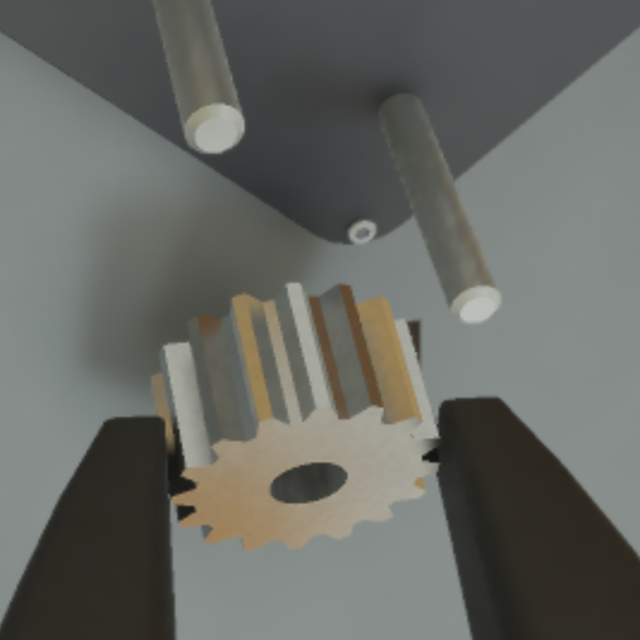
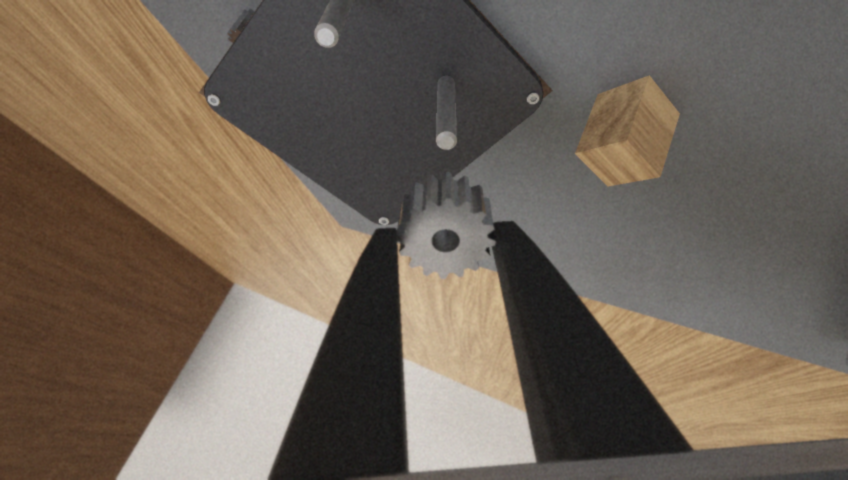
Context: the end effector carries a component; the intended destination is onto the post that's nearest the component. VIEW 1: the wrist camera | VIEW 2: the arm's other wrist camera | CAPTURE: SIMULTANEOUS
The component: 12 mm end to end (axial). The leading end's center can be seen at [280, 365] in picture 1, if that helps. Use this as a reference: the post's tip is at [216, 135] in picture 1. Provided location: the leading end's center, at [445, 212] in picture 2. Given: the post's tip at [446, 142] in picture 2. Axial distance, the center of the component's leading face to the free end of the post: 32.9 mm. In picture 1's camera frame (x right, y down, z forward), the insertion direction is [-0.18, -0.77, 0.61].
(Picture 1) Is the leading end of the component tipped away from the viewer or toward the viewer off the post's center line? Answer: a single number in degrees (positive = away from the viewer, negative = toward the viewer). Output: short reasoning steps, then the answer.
If it were straight, the component would be seen about 49° from end-on
It's seen about 56° from end-on
Its tail end leans 56 - 49 = 7° away from the viewer, so its leading end points toward the viewer
=> -7
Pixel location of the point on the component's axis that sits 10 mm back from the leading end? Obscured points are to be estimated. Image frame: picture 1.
[303, 460]
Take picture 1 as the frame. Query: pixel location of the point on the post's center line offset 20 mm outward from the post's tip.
[250, 269]
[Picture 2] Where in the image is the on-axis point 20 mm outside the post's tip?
[446, 181]
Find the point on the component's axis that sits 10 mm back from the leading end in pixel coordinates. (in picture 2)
[445, 235]
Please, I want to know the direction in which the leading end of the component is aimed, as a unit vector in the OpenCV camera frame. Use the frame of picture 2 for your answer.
[0.03, -0.58, 0.81]
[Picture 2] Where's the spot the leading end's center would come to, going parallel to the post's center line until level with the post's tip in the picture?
[445, 143]
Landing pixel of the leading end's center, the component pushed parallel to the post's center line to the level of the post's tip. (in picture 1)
[219, 131]
